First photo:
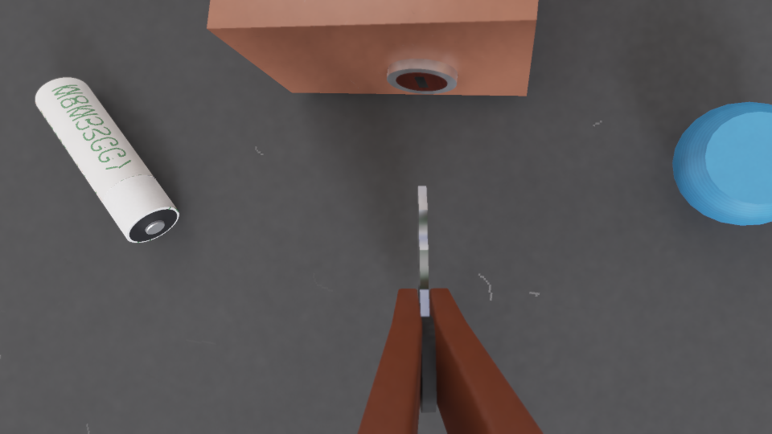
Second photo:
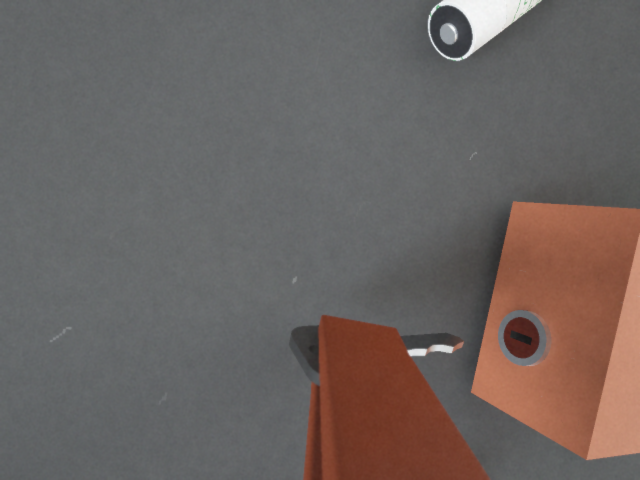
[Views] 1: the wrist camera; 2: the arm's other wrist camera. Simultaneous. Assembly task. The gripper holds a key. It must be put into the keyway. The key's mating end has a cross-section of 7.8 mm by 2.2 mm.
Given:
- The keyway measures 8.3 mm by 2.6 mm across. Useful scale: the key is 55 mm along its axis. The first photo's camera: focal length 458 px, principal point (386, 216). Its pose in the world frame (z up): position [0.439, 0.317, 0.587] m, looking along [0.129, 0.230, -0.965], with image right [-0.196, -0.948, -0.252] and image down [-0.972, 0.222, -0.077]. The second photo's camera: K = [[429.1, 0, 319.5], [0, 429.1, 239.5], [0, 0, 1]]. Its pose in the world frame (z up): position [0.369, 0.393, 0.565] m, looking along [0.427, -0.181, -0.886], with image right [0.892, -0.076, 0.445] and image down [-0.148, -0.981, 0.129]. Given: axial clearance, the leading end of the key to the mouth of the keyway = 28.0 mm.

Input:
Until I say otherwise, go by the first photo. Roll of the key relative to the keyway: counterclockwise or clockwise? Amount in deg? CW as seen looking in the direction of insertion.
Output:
15° clockwise

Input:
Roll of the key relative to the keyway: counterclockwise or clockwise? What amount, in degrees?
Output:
15° clockwise

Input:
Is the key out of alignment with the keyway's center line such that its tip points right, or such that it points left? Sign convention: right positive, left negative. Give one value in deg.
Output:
-6

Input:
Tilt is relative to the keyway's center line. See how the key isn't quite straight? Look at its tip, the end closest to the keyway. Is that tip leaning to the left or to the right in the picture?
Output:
Left

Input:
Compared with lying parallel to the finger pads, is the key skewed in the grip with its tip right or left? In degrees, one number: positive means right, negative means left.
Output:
0

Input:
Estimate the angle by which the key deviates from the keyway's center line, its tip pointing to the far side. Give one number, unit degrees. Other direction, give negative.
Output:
1

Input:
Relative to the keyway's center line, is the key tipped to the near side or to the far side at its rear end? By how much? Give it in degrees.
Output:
1° to the near side
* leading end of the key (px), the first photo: (421, 186)
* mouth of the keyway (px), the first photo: (421, 82)
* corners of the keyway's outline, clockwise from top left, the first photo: (413, 76), (423, 76), (428, 87), (419, 87)
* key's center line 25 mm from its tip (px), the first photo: (423, 283)
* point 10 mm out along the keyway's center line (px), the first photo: (417, 119)
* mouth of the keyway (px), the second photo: (520, 337)
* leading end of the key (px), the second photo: (460, 342)
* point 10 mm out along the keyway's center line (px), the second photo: (500, 336)
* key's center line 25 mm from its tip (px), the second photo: (395, 347)
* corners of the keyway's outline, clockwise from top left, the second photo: (511, 330), (532, 337), (530, 345), (509, 337)
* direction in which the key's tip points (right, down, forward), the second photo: [0.89, 0.04, 0.45]
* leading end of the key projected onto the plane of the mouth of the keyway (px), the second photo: (519, 345)
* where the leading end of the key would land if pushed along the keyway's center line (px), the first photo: (431, 81)

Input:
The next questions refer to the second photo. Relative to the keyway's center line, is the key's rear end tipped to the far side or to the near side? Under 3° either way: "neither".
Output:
neither

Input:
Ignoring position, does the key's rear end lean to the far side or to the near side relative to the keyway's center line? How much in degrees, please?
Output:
2° to the far side
